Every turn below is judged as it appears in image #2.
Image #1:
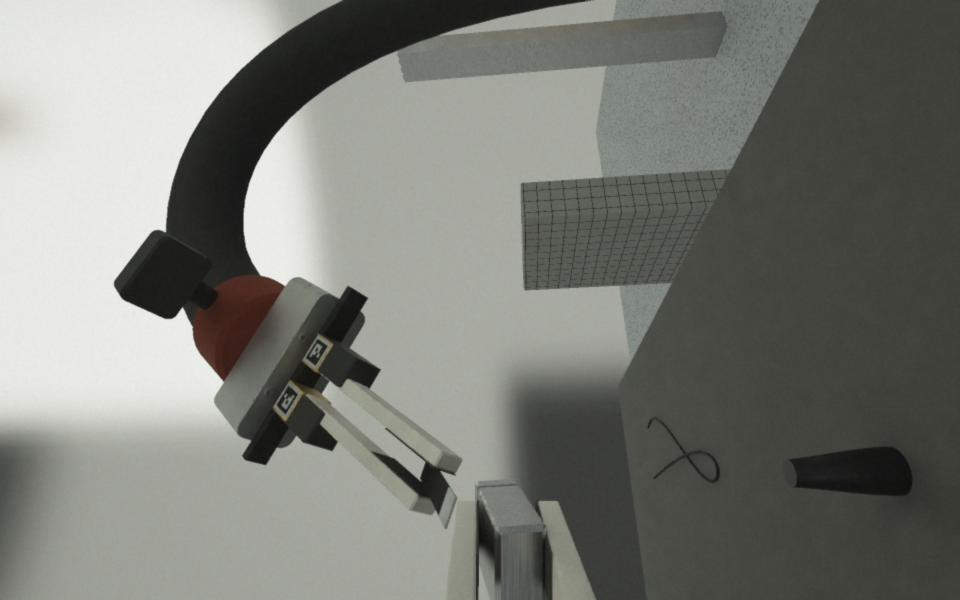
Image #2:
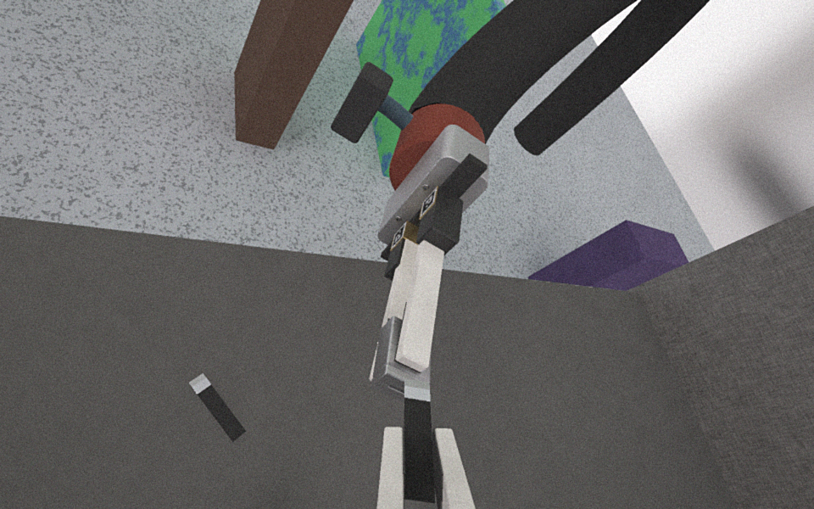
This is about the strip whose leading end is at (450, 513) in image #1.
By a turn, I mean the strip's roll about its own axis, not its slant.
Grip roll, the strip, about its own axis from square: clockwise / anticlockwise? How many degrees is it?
clockwise, 11 degrees
